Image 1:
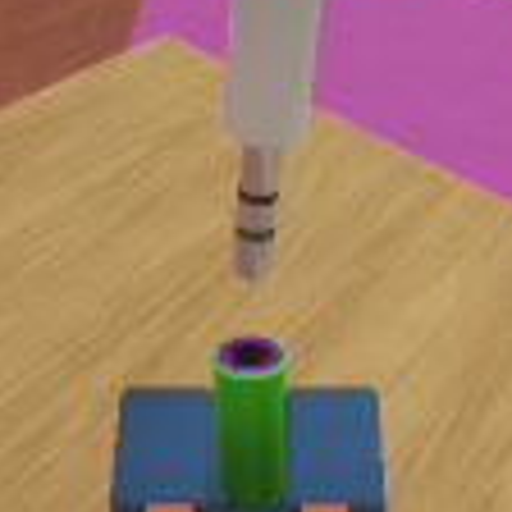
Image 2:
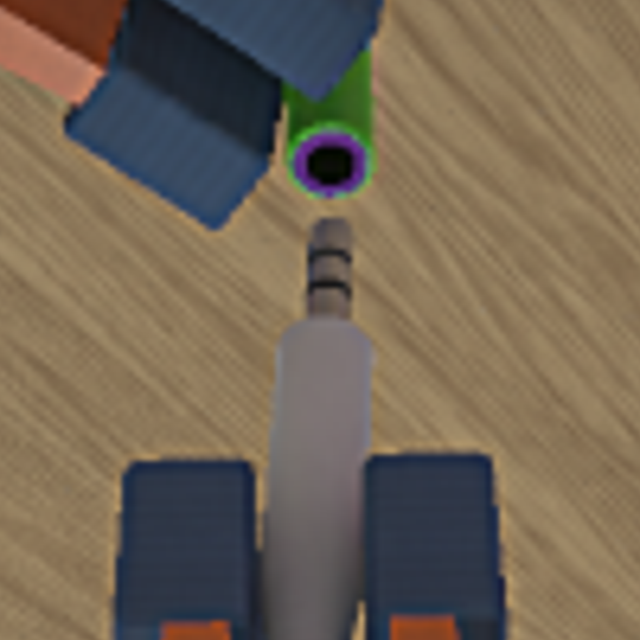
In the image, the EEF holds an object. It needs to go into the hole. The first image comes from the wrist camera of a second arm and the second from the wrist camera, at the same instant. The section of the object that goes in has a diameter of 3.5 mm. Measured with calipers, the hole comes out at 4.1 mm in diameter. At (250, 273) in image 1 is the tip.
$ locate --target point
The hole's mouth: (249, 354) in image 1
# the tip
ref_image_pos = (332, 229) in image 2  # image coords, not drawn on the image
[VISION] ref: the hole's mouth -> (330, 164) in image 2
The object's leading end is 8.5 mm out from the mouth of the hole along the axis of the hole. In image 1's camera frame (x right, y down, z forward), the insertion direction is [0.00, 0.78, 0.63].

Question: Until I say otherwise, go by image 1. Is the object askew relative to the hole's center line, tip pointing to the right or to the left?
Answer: left
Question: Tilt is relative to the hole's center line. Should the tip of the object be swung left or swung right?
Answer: It should be swung right.
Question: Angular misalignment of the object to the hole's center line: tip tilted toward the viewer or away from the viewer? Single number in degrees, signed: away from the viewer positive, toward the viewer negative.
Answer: 0
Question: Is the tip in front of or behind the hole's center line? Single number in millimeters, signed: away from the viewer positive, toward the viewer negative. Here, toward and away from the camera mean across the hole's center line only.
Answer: 0
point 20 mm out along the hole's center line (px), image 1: (247, 156)
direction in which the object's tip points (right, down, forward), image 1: [-0.09, 0.78, 0.62]
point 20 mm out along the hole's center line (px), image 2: (333, 318)
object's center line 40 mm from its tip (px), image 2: (309, 621)
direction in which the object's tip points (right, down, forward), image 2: [0.04, -0.76, 0.64]
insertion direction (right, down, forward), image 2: [-0.01, -0.71, 0.70]
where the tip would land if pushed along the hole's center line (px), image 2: (331, 166)
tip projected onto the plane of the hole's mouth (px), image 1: (251, 353)
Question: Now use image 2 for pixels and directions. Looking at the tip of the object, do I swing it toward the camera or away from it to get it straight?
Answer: Away
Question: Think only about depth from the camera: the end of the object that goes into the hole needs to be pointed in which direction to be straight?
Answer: Away from the camera
